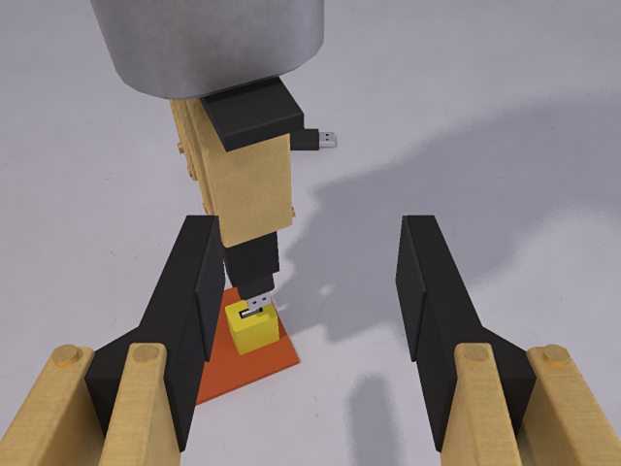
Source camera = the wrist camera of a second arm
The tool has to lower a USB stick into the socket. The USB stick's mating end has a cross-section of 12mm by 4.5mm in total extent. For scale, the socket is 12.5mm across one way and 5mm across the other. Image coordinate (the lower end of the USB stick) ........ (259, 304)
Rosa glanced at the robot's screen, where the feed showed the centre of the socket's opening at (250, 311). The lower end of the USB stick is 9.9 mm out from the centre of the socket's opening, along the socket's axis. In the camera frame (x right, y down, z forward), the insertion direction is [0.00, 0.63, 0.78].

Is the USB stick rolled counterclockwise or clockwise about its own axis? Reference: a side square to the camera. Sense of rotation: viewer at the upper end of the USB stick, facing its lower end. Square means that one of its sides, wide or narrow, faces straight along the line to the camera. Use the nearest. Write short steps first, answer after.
Across its lower end, its midline runs from (248, 308) to (270, 300)
Square to the camera, that would run from (247, 306) to (270, 301)
So it's rolled about 11° counterclockwise
Answer: counterclockwise

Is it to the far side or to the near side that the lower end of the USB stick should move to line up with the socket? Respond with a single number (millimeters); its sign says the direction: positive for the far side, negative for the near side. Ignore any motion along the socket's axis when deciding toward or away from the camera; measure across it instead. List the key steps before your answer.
Lower end at (259, 304), socket at (250, 311)
Gap along the axis ≈ 9.9 mm
Pushed straight in, it lands at (260, 313)
Its miss has a component of 4.0 px to the near side
Scale that way ≈ 1.62 px/mm
Offset = 4.0 / 1.62 = 2.5 mm
Answer: 2.5

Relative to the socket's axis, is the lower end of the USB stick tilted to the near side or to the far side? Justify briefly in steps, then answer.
Lower end at (259, 304)
10 mm back along its center line: (256, 292)
If it were straight, that would be at (257, 293)
The difference has a component of 1.7 px to the far side
At about 1.66 px/mm, that's 1.7 / 1.66 = 1.0 mm
Its upper end leans asin(1.0 / 10) = 6° that way, so its lower end points to the near side
Answer: near side

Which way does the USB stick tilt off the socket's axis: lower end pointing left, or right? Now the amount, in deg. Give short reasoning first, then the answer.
Lower end at (259, 304)
10 mm back along its center line: (256, 292)
If it were straight, that would be at (257, 293)
The difference has a component of 0.7 px left
At about 1.98 px/mm, that's 0.7 / 1.98 = 0.4 mm
Its upper end leans asin(0.4 / 10) = 2° that way, so its lower end points right
Answer: 2 degrees right

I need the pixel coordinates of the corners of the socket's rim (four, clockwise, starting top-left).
(238, 311), (260, 303), (263, 311), (241, 319)

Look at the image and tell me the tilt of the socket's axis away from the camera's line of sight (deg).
31

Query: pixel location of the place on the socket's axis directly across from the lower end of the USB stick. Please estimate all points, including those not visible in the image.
(249, 301)
